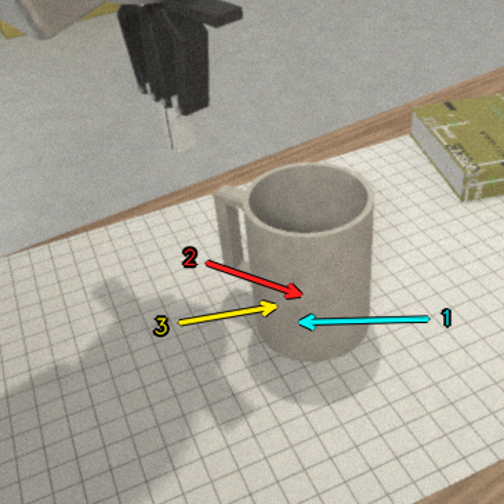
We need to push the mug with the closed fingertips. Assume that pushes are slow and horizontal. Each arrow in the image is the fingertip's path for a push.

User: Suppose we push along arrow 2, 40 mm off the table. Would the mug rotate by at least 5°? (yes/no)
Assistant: yes

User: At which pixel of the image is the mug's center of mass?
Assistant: (301, 267)

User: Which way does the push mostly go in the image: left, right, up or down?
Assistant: right

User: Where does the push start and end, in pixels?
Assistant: From (208, 263) to (299, 294)
